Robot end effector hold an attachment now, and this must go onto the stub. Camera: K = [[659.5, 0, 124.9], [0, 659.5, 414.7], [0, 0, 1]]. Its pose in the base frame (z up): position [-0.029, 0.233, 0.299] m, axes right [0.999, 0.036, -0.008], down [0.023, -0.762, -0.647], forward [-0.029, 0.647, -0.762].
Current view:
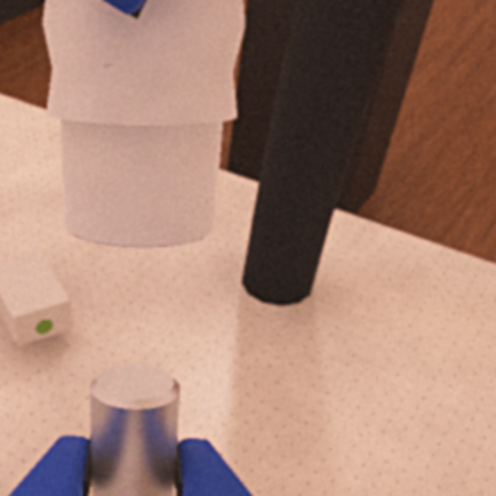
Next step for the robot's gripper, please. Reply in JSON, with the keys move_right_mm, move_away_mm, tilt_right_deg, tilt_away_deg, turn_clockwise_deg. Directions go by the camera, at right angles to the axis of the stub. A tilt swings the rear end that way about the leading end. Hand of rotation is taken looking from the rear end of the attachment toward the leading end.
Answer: {"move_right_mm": 0.1, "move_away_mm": 9.8, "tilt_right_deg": 0, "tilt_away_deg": 0, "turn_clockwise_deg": 0}
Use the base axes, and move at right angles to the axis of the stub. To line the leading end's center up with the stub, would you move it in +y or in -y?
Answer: +y
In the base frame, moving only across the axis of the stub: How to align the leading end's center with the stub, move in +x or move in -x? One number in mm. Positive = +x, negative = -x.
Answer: 0
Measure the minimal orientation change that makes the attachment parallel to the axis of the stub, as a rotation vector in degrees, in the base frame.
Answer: [0, 0, 0]
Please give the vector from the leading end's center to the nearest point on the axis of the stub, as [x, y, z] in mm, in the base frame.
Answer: [-0.1, 9.2, -3.3]
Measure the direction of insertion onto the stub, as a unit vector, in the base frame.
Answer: [-0.01, -0.34, -0.94]
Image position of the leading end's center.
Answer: [138, 226]
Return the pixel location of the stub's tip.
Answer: [135, 380]
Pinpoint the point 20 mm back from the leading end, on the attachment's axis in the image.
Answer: [142, 57]
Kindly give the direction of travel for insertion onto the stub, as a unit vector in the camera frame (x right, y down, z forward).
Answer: [-0.01, 0.87, 0.50]
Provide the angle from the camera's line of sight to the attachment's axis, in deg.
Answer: 75 degrees
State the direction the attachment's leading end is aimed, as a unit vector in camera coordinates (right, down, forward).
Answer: [-0.01, 0.86, 0.51]
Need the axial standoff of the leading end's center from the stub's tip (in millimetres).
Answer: 28 mm
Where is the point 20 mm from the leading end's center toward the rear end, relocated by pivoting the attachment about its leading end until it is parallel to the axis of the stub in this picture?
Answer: [142, 57]
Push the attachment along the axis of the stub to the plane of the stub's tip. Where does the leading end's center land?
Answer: [134, 409]
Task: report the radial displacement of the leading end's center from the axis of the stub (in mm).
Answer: 10 mm
